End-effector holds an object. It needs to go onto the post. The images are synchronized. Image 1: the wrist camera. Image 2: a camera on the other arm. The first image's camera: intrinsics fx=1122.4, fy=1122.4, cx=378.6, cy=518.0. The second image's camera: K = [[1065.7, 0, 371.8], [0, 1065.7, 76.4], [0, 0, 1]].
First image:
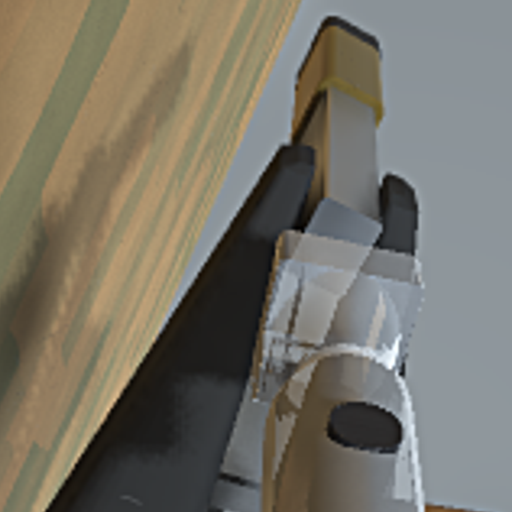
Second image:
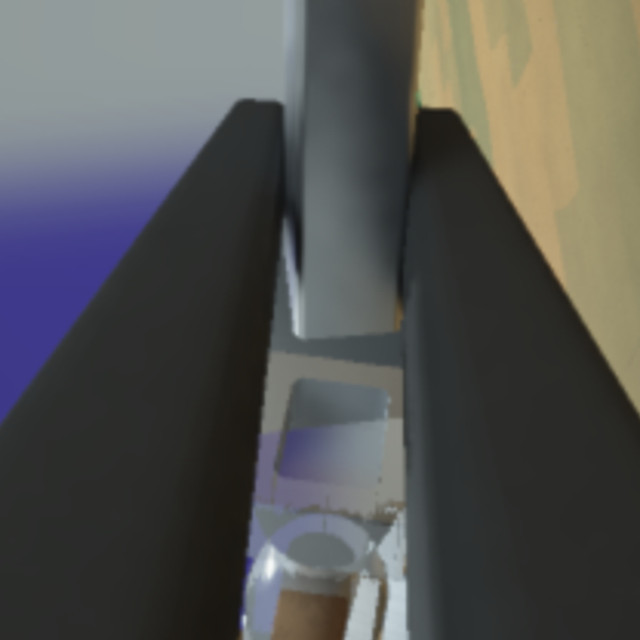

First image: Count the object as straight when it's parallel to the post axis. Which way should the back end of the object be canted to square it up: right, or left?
It should be canted left.
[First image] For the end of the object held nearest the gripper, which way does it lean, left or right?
right
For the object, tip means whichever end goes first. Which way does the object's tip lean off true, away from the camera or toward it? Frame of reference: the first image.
Toward
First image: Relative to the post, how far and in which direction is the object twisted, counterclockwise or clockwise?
It's twisted 14.3° counterclockwise.
